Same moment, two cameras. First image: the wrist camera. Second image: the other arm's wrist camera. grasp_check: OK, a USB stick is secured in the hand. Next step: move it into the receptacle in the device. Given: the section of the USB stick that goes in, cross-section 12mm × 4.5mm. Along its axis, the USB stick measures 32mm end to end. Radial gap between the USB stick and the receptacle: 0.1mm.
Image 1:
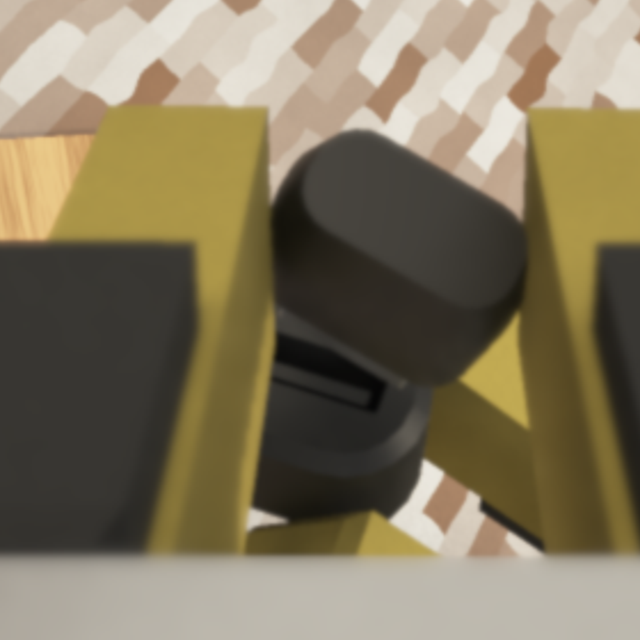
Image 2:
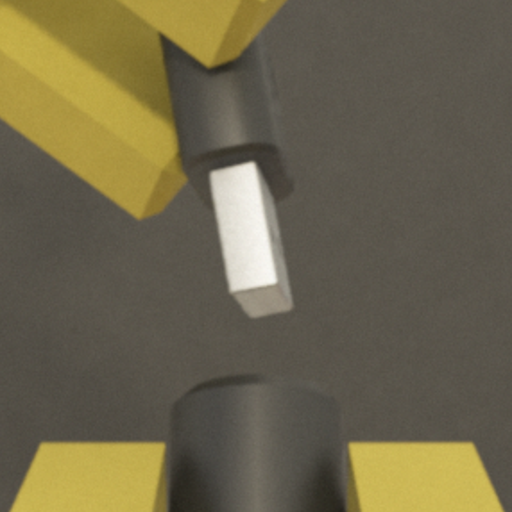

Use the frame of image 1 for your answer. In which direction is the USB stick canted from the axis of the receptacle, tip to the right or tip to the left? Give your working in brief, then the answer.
Tip at (351, 330)
30 mm back along its center line: (411, 225)
If it were straight, that would be at (358, 133)
The difference has a component of 52.5 px to the right
At about 14.74 px/mm, that's 52.5 / 14.74 = 3.6 mm
Its back end leans asin(3.6 / 30) = 7° that way, so its tip points to the left
Answer: Left

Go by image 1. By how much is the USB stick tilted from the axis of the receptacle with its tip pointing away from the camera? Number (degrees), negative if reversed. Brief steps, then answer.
If it were straight, the USB stick would be seen about 27° from end-on
It's seen about 15° from end-on
Its back end leans 27 - 15 = 12° nearer to the camera, so its tip points further from the camera
Answer: 12

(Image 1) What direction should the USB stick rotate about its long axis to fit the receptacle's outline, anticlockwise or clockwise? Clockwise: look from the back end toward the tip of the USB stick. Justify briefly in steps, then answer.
Across its tip, its midline runs from (290, 295) to (413, 366)
Matched to the receptacle, that would run from (285, 305) to (417, 356)
So it's rolled about 9° clockwise
Answer: Anticlockwise

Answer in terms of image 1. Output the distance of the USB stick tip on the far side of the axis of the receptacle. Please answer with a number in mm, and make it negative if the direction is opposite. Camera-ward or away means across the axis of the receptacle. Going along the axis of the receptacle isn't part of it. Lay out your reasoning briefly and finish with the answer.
Image 1: tip at (351, 330), receptacle at (320, 370)
Image 2: tip at (263, 302), receptacle at (262, 406)
Let g be the gap along the axis, d the offset away from image 1's camera, and s the offset to the right in image 1
s ≈ 2.6 mm
In image 1 it looks 3.3 mm out along the axis: 0.42 g + 0.91 d - 0.02 s = 3.3
In image 2 it looks 10.0 mm out along the axis: 0.95 g - 0.1 d + 0.3 s = 10.0
Solving: g = 9.6 mm, d = -0.8 mm
Answer: -0.8

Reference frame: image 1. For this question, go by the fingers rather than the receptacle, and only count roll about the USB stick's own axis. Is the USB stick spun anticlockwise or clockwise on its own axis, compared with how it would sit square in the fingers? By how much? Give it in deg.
Clockwise, 29°

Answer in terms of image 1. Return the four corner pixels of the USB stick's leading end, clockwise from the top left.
(304, 273), (425, 344), (400, 389), (277, 317)

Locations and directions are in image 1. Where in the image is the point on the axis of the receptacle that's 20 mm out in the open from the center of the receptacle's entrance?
(320, 262)

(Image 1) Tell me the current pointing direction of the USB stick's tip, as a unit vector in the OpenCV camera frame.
[-0.18, 0.38, 0.91]

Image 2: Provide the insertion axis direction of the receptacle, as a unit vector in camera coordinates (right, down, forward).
[0.00, 0.94, -0.34]

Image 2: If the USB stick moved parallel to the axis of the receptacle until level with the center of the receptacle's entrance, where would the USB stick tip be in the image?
(263, 396)

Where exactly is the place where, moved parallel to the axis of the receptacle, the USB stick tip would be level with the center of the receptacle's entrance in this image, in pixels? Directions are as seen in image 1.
(349, 379)
